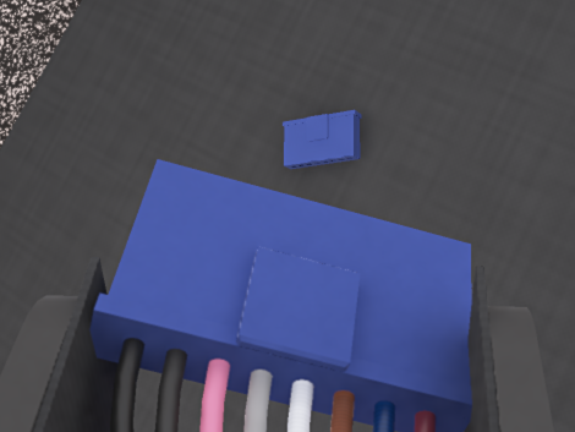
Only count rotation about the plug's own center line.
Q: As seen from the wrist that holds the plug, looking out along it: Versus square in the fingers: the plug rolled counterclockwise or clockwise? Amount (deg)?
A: Clockwise, 16°

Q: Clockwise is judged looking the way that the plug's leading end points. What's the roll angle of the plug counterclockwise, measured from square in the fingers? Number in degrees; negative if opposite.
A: -16

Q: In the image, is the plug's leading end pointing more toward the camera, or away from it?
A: Away

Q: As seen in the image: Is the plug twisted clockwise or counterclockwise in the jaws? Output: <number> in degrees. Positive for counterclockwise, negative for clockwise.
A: -16
